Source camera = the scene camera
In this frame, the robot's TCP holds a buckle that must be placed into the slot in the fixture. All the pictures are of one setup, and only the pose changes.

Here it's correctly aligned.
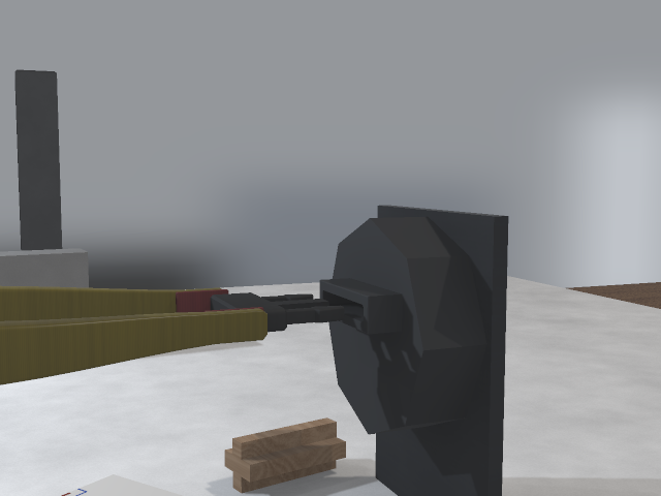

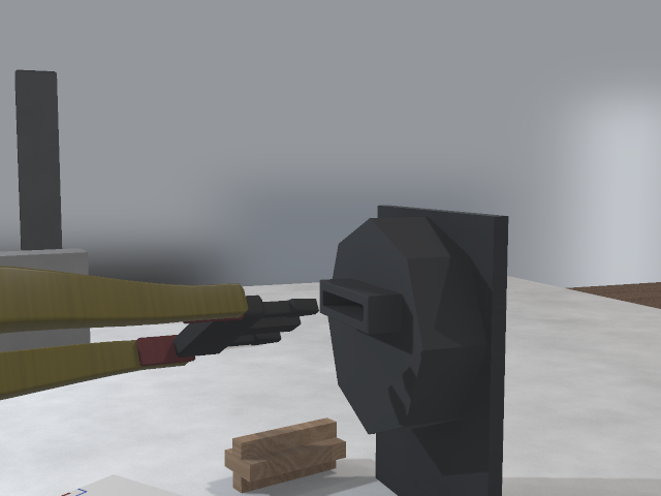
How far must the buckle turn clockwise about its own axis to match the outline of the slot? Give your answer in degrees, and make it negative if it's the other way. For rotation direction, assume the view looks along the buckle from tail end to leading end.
29
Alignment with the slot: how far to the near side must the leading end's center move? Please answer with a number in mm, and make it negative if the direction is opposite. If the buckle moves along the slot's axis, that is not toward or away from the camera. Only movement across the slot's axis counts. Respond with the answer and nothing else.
-5.0
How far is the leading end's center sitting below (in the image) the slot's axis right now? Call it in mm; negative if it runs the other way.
4.7
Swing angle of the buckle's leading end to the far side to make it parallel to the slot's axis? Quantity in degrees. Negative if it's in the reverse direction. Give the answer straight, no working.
-10
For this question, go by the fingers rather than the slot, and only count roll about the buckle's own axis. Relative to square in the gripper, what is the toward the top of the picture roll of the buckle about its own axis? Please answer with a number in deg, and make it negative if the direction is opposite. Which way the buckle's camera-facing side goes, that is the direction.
0

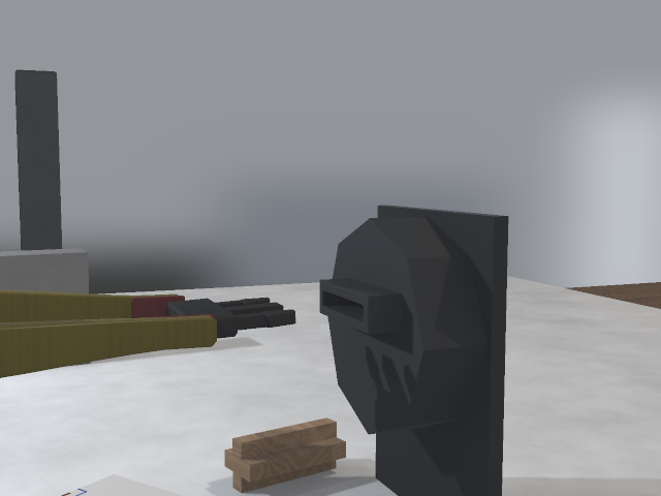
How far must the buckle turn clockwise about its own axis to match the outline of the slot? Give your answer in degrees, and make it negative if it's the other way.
0
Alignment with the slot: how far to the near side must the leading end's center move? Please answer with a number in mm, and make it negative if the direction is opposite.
10.0
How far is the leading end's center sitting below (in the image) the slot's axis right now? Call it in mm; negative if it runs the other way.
0.2
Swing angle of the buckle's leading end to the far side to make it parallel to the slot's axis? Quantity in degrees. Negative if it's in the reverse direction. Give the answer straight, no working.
1
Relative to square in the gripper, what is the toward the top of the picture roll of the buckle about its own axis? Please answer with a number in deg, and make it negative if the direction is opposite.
0

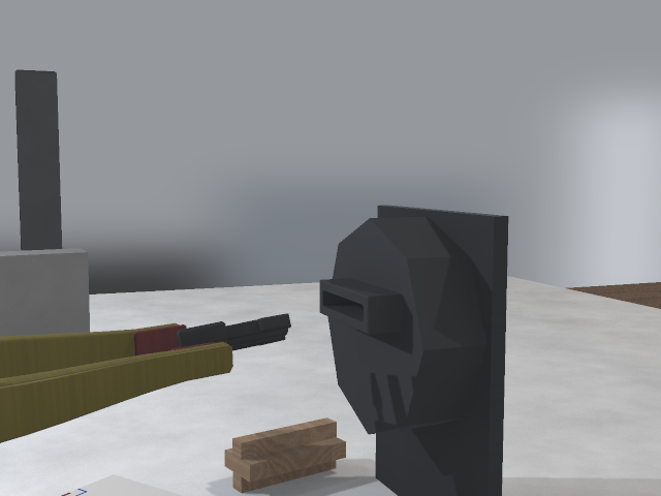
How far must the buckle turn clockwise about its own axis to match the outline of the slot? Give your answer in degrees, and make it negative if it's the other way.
22
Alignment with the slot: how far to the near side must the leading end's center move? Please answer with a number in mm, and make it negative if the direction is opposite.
5.8
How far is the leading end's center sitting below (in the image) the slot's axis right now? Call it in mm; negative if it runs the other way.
6.8
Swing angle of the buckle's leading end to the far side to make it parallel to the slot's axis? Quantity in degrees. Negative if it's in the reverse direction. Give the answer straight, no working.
13
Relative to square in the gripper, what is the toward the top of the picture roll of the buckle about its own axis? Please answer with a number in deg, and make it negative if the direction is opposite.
25
